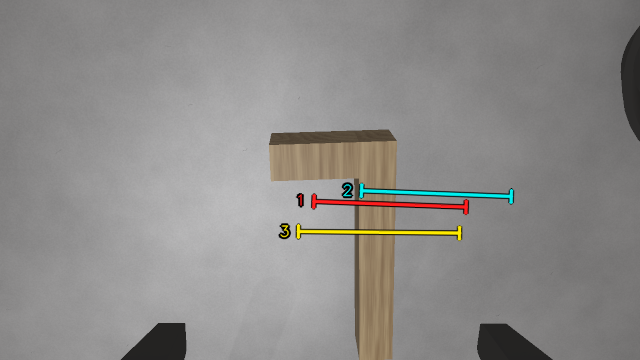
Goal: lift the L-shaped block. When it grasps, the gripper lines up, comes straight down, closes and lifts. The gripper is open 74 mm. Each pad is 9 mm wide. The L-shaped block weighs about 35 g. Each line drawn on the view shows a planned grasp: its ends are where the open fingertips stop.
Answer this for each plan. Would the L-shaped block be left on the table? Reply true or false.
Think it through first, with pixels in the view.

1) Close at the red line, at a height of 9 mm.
Open fingertips: [314, 201] and [466, 207]
Way in: clear.
The fingers overlap it by 13 mm from their tips.
Width at the pads: 16 mm
Once gripped, the pads press on it head-on.
Weight: about 35 g
Center of mass: [358, 225], 13 mm horizontally from the middle of where it's gripped
The pads can hold that.
Answer: false
